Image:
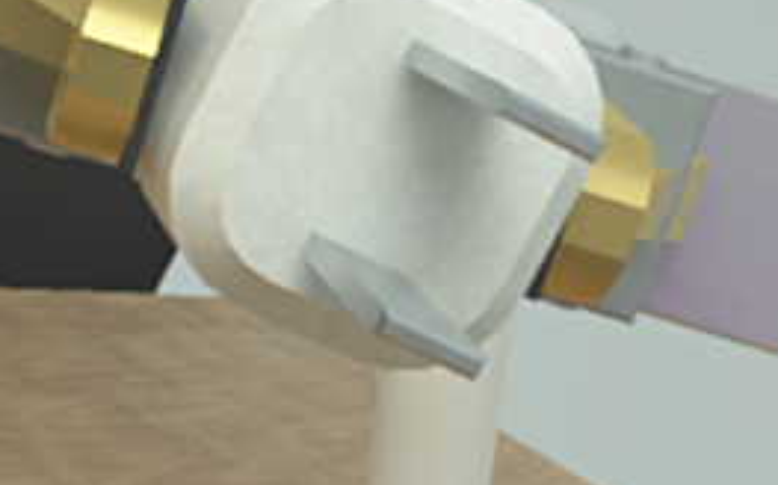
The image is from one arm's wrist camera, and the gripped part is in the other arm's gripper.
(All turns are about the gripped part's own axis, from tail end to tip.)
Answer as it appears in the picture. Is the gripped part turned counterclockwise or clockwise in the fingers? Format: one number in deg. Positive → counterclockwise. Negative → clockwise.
-10
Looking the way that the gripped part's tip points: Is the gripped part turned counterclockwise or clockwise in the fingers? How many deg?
10° counterclockwise
